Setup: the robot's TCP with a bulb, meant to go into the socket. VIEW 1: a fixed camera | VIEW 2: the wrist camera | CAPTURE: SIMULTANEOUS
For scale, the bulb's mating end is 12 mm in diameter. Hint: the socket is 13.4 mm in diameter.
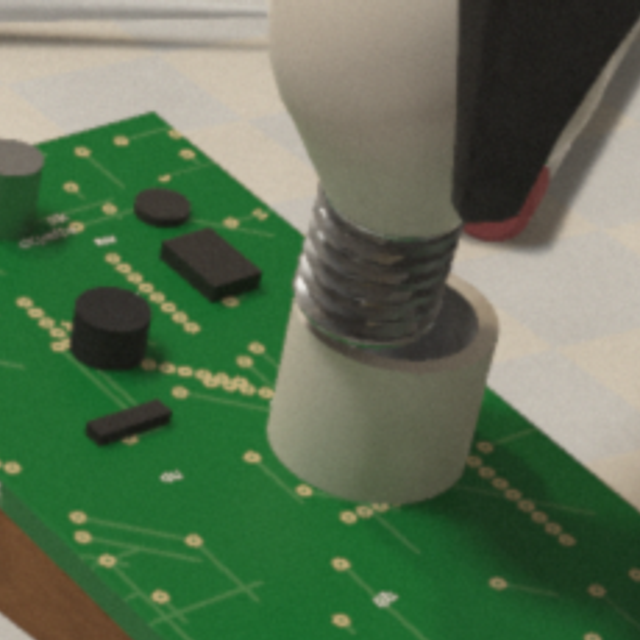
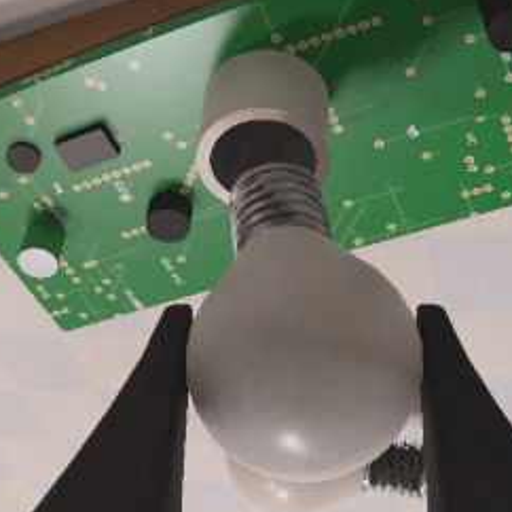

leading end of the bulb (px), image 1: (364, 301)
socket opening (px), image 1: (397, 312)
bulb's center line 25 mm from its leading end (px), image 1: (435, 47)
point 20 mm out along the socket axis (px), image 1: (448, 94)
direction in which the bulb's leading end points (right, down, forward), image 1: [-0.11, 0.62, 0.78]
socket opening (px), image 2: (263, 162)
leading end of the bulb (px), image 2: (274, 195)
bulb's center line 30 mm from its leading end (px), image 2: (308, 385)
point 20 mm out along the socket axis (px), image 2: (257, 276)
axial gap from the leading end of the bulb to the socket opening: 2 mm
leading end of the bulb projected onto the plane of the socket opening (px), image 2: (275, 184)
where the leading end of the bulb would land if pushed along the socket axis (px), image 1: (359, 324)
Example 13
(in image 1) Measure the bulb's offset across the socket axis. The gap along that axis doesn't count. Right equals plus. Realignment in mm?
3 mm
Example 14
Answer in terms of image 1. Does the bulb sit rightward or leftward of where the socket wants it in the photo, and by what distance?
Leftward, 3 mm
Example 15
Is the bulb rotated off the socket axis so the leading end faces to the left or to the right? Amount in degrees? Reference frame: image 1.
left, 2°
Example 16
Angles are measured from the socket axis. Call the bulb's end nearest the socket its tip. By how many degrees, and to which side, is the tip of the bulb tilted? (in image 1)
2° to the left
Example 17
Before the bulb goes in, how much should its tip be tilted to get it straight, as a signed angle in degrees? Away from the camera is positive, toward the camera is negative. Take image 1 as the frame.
-8°
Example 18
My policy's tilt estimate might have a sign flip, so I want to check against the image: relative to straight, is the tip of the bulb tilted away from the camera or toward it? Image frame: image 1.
The tip is tilted away from the camera.
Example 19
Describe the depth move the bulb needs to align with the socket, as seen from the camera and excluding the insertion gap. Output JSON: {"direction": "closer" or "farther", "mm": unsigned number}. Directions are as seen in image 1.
{"direction": "farther", "mm": 3}
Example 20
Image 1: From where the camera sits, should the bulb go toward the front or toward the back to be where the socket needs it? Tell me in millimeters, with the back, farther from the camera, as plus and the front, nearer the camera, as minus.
+3 mm
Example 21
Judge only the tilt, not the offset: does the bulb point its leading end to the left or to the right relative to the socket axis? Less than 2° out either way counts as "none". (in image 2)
left
